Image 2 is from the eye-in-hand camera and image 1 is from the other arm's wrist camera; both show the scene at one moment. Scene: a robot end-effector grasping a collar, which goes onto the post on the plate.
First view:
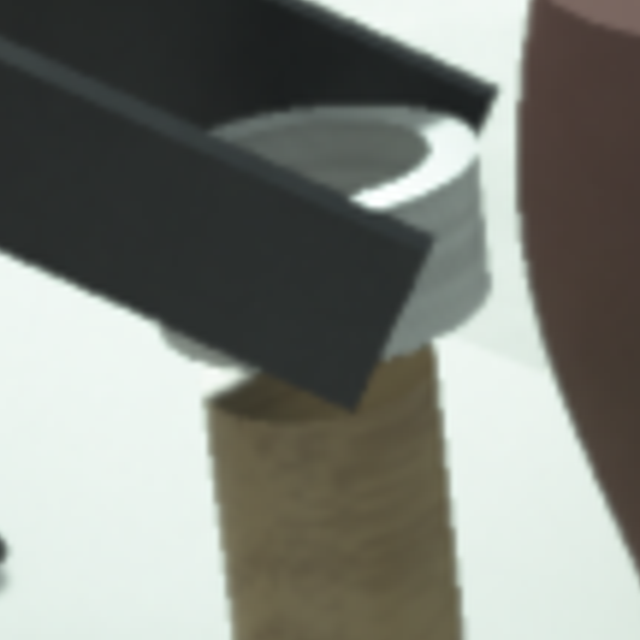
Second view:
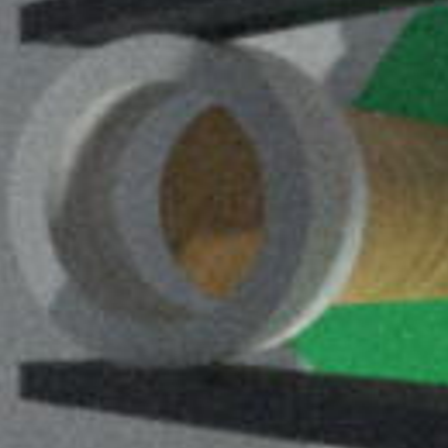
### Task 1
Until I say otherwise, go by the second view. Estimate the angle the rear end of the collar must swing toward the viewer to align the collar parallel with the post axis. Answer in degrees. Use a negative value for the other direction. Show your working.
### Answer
If it were straight, the collar would be seen about 26° from end-on
It's seen about 25° from end-on
Its rear end leans 26 - 25 = 1° toward the viewer, so its leading end points away from the viewer
Answer: -1

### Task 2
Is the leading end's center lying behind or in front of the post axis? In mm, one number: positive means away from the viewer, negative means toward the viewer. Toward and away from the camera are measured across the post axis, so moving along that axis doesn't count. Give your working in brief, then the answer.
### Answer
The second view: leading end at [216, 199], post at [255, 200]
The first view: leading end at [325, 306], post at [319, 367]
Let g be the gap along the axis, d the offset away from the second view's camera, and s the offset downward in the second view
s ≈ 0.1 mm
In the second view it looks 3.7 mm out along the axis: 0.41 g + 0.91 d = 3.7
In the first view it looks 5.4 mm out along the axis: 0.9 g - 0.15 d + 0.41 s = 5.4
Solving: g = 6.2 mm, d = 1.3 mm
Answer: +1.3

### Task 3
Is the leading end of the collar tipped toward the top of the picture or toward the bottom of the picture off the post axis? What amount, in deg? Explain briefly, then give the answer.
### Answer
Leading end at [216, 199]
10 mm back along its center line: [171, 202]
If it were straight, that would be at [169, 196]
The difference has a component of 5.1 px toward the bottom of the picture
At about 10.79 px/mm, that's 5.1 / 10.79 = 0.5 mm
Its rear end leans asin(0.5 / 10) = 3° that way, so its leading end points toward the top of the picture
Answer: Up, 3 degrees
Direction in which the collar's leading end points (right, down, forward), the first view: [0.07, 0.97, 0.25]
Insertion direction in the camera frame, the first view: [0.06, 0.95, 0.29]
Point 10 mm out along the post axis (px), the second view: [211, 197]
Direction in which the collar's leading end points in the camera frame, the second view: [0.56, -0.05, 0.83]
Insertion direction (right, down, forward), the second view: [0.57, 0.00, 0.82]
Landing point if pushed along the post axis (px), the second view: [243, 201]
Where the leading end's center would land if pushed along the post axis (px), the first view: [332, 367]

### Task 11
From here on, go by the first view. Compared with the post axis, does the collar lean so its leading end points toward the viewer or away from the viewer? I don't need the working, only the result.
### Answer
Toward

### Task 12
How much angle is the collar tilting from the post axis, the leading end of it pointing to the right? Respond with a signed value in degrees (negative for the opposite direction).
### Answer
0
